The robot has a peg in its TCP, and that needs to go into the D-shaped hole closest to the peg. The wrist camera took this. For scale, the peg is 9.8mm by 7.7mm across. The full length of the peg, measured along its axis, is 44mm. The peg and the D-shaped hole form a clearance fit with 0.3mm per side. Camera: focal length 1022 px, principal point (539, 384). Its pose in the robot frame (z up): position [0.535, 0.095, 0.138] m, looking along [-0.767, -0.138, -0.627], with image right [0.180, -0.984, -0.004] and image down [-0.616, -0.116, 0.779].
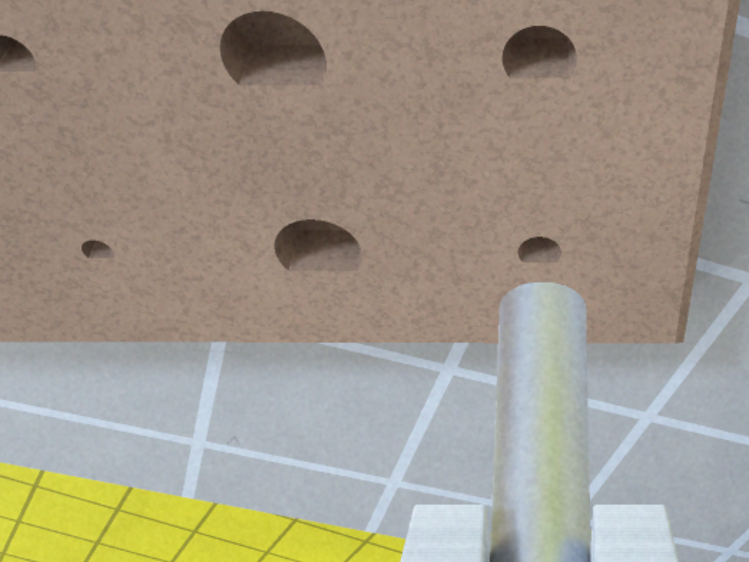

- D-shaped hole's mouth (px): (539, 59)
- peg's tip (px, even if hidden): (542, 305)
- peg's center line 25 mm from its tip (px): (540, 506)
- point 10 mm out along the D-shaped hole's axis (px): (539, 103)
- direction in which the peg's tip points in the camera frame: [0.01, -0.84, 0.54]
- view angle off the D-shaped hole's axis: 34°
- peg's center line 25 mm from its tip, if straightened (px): (542, 492)
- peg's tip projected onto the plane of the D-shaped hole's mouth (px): (543, 73)
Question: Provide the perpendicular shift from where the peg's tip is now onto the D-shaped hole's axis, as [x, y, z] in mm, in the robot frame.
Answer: [2.1, 1.0, 0.0]
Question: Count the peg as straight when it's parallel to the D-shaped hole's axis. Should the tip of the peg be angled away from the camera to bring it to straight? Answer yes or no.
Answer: yes
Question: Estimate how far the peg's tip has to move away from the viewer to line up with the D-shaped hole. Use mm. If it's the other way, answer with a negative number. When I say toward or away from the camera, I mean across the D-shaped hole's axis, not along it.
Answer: -2.3
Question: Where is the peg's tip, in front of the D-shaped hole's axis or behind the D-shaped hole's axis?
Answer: behind
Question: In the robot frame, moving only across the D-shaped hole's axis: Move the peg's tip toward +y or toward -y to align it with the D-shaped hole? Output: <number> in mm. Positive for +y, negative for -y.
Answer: 1.0
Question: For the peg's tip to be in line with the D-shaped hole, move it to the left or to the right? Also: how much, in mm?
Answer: left, 0.6 mm
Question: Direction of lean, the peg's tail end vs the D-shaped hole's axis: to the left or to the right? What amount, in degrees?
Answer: 0°
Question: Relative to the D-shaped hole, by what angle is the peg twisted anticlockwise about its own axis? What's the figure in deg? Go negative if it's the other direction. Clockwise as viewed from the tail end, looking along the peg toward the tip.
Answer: 0
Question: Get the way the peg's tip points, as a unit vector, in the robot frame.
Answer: [0.11, 0.01, -0.99]
